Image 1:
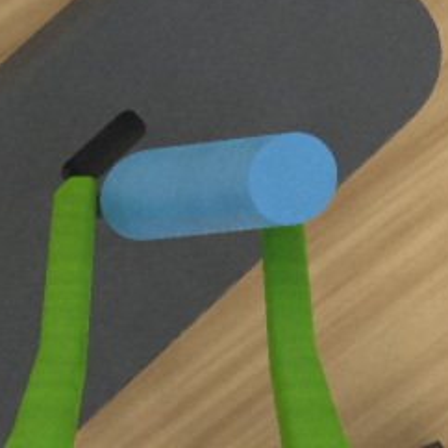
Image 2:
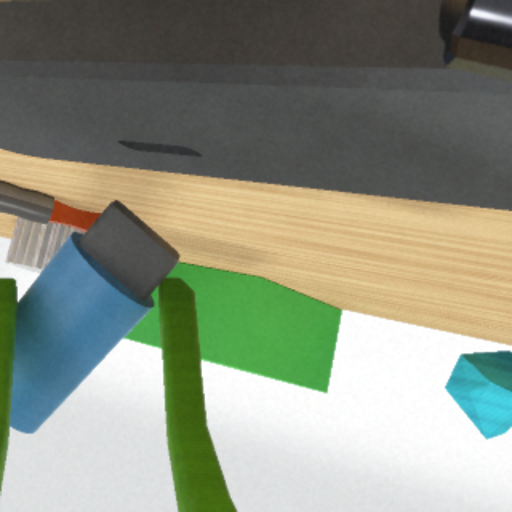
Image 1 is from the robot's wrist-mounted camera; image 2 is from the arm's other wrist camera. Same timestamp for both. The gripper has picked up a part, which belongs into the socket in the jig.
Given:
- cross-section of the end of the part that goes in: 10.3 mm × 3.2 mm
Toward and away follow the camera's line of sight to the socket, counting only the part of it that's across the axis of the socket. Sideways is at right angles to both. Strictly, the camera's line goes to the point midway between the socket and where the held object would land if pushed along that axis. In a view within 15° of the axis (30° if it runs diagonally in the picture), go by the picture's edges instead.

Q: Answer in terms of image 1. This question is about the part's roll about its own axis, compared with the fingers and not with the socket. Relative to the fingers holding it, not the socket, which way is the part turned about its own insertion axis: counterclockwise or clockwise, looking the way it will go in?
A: Counterclockwise
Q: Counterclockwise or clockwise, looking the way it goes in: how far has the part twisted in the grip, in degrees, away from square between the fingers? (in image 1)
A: counterclockwise, 15 degrees
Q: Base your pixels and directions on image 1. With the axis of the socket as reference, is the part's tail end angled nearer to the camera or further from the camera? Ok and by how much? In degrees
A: 12° nearer
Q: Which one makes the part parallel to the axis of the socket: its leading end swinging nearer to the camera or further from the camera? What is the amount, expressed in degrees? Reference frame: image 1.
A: 12° nearer
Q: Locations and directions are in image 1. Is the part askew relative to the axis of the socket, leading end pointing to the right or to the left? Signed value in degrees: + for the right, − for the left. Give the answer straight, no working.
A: -33
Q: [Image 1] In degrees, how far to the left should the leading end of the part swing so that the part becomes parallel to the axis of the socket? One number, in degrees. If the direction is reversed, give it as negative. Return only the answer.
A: -33
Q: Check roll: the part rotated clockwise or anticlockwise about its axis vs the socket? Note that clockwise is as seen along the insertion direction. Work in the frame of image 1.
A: Clockwise
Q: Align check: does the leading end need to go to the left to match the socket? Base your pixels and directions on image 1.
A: No
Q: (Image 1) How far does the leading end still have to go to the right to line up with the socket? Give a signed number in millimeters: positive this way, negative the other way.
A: 1.3
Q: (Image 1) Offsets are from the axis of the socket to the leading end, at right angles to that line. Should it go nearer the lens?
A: Yes
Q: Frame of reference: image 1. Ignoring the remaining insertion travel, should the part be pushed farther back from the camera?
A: No.
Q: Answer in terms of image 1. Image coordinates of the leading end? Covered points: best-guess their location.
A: (114, 198)
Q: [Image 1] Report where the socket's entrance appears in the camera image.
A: (104, 150)
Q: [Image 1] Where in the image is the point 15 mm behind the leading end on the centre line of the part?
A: (203, 188)
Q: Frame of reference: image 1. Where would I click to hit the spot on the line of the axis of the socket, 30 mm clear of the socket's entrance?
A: (167, 274)
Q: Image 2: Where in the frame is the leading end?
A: (146, 229)
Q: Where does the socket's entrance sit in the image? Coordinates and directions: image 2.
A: (159, 148)
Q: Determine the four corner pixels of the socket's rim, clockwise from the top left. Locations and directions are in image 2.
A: (112, 140), (187, 146), (207, 157), (133, 150)
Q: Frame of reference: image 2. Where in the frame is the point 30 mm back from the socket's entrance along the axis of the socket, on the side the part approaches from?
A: (96, 406)
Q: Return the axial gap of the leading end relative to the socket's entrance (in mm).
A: 9.8
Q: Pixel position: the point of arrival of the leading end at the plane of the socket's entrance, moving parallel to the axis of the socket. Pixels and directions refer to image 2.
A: (166, 147)
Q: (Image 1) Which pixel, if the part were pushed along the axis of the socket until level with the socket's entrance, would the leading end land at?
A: (97, 163)
